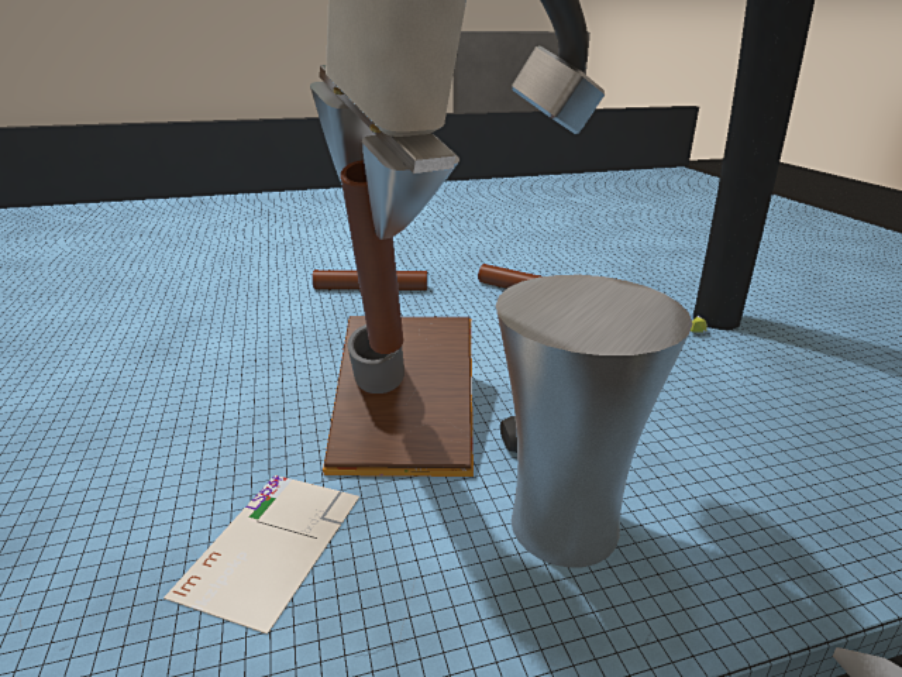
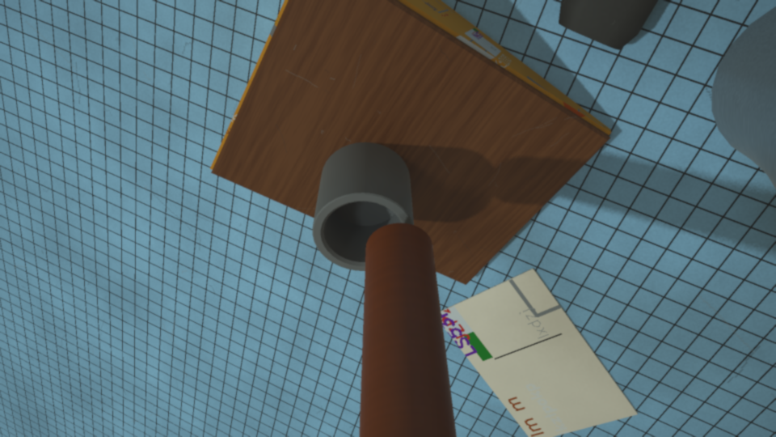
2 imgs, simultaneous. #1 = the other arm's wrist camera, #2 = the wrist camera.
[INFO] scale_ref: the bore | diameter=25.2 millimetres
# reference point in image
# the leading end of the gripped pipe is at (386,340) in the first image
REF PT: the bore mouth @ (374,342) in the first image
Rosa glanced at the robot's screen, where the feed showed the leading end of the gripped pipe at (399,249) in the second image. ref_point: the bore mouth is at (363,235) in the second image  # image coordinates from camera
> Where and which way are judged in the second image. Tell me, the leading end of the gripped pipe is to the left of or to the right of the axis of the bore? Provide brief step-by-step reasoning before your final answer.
Tip at (399,249), bore at (363,235)
Gap along the axis ≈ 10.8 mm
Pushed straight in, it lands at (398,225)
Its miss has a component of 34.7 px right
Scale that way ≈ 3.18 px/mm
Offset = 34.7 / 3.18 = 10.9 mm
Answer: Right
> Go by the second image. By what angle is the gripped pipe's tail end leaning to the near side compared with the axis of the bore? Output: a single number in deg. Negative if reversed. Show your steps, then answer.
Tip at (399,249)
50 mm back along its center line: (406,404)
If it were straight, that would be at (406,404)
The difference has a component of 0.0 px to the near side
At about 2.57 px/mm, that's 0.0 / 2.57 = 0.0 mm
Its tail end leans asin(0.0 / 50) = 0° that way
Answer: 0
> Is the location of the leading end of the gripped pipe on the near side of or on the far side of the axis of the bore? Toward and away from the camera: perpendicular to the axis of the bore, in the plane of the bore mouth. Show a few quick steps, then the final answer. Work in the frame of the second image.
The second image: tip at (399,249), bore at (363,235)
The first image: tip at (386,340), bore at (374,342)
Let g be the gap along the axis, d the offset away from the second image's camera, and s the offset to the right in the second image
s ≈ 10.9 mm
In the second image it looks 3.6 mm out along the axis: 0.65 g + 0.76 d - 0.04 s = 3.6
In the first image it looks -0.1 mm out along the axis: 0.64 g - 0.23 d - 0.73 s = -0.1
Solving: g = 10.9 mm, d = -4.0 mm
Answer: Near side
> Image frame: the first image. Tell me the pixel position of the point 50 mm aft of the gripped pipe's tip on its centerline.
(377,278)
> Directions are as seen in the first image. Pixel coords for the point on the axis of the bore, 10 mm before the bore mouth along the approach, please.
(372,331)
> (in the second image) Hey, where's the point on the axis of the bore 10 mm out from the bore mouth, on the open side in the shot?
(362,256)
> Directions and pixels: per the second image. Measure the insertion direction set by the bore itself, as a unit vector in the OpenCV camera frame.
[-0.01, -0.62, 0.79]
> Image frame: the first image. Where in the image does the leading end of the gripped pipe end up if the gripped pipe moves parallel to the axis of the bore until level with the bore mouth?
(388,352)
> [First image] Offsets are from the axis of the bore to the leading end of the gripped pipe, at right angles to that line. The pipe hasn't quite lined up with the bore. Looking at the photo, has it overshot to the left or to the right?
It has overshot to the right.
